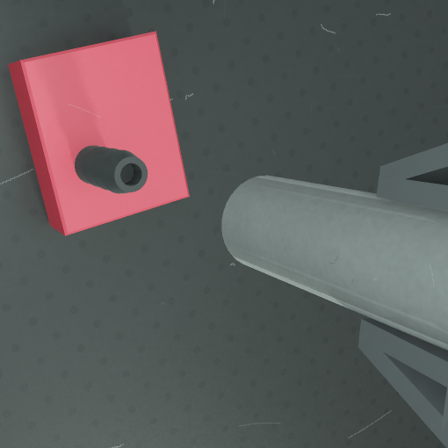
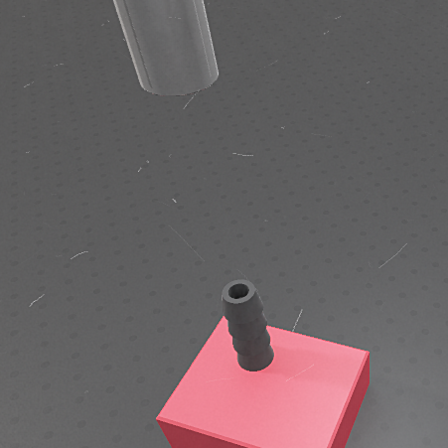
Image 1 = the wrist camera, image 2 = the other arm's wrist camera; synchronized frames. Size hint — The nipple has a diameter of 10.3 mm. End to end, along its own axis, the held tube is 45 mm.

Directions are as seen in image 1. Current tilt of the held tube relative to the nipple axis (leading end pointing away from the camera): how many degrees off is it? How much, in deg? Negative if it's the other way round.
0
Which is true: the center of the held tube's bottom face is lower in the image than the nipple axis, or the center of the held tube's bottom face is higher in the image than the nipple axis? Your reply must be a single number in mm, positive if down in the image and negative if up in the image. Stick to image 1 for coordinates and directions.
1.9
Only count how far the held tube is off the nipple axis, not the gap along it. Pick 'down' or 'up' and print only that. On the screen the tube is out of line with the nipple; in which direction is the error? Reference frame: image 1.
down
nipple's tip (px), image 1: (131, 174)
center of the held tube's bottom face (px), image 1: (261, 221)
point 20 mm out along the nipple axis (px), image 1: (169, 184)
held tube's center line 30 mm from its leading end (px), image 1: (425, 269)
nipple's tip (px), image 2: (238, 291)
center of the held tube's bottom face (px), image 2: (180, 78)
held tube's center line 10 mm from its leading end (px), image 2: (164, 19)
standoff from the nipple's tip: 53.4 mm
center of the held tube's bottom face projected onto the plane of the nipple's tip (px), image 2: (235, 286)
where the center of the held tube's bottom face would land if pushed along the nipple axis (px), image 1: (127, 182)
